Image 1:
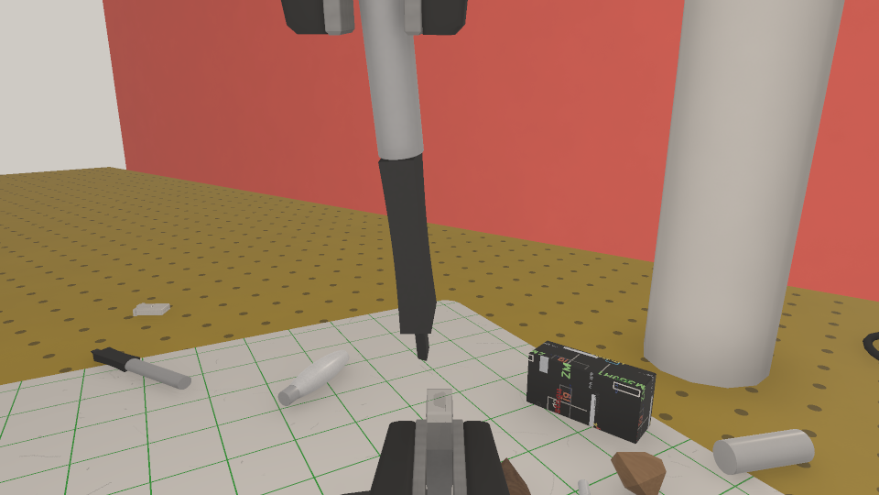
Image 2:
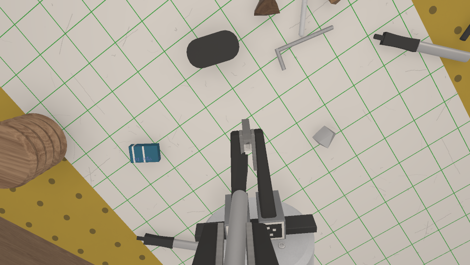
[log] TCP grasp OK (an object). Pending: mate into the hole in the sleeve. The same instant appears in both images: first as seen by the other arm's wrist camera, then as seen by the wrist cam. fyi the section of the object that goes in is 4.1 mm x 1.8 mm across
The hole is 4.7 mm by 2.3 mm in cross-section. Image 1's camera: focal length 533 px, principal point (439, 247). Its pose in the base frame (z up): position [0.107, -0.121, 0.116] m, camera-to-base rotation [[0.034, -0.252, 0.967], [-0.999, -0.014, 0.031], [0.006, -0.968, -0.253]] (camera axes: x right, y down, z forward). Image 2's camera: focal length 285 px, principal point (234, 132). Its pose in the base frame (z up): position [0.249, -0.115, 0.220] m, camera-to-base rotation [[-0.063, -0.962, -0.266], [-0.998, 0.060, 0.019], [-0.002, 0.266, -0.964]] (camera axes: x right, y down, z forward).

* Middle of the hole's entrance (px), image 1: (439, 399)
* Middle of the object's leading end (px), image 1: (423, 354)
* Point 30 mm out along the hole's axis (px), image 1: (439, 255)
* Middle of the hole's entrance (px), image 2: (247, 145)
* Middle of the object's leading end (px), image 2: (243, 155)
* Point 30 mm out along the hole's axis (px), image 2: (250, 174)
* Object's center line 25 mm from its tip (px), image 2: (241, 181)
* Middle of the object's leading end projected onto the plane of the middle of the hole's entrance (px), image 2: (242, 146)
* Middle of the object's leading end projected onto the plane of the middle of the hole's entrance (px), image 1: (424, 400)
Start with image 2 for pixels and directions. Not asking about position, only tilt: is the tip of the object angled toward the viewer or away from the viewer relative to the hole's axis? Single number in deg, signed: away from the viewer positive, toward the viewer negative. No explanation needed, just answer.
0
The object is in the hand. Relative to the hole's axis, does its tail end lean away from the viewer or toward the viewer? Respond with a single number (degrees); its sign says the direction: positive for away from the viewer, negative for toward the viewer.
0
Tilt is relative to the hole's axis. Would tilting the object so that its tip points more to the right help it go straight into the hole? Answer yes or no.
no
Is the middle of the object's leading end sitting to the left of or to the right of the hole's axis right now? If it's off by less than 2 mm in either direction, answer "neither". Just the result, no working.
Left
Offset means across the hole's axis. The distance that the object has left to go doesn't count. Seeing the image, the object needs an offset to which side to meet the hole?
The right
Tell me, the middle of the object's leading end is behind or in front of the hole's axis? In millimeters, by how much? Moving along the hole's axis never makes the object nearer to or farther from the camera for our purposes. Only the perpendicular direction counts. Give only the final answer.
0.2 mm behind
